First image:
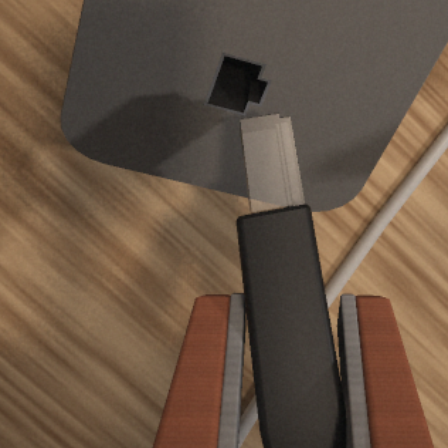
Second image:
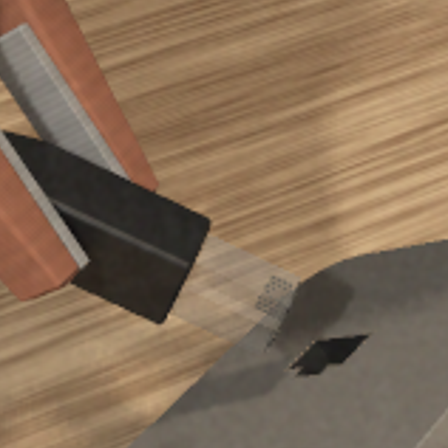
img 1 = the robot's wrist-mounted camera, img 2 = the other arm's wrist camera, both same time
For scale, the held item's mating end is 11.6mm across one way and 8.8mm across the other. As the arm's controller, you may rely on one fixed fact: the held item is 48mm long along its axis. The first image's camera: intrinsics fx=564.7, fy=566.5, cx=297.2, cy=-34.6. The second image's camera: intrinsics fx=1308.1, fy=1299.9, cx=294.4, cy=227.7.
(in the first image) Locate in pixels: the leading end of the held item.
(258,123)
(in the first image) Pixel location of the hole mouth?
(234,85)
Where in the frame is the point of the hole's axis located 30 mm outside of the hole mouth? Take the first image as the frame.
(214,220)
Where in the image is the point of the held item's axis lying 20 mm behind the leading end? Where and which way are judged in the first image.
(276,247)
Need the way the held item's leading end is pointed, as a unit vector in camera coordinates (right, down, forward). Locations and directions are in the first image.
[-0.17, -0.87, 0.47]
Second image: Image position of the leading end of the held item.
(281,317)
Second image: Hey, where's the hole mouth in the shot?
(329,352)
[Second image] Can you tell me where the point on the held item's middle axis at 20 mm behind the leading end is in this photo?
(156,258)
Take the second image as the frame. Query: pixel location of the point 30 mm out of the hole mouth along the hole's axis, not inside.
(226,186)
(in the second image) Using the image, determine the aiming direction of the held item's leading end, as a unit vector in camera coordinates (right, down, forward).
[0.90, 0.43, 0.07]
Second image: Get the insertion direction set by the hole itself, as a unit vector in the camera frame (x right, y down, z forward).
[0.50, 0.83, 0.26]
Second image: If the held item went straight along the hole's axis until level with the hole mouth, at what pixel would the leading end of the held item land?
(315,371)
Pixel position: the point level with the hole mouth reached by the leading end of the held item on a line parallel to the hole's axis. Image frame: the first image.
(261,86)
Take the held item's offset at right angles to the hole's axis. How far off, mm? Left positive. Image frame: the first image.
-5.3 mm
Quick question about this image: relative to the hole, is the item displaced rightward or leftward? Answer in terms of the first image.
It's displaced rightward.
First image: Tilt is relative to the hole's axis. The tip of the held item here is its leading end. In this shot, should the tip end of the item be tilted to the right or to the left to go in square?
It should be tilted to the right.
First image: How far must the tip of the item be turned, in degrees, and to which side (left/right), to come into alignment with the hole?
14 degrees, right
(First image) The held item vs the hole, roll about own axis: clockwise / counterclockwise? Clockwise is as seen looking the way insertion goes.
Counterclockwise
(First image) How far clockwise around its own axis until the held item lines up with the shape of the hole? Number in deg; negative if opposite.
17
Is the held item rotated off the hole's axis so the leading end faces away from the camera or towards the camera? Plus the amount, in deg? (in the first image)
32° towards
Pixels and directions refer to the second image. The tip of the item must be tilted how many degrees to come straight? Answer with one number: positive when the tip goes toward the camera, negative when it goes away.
-11°
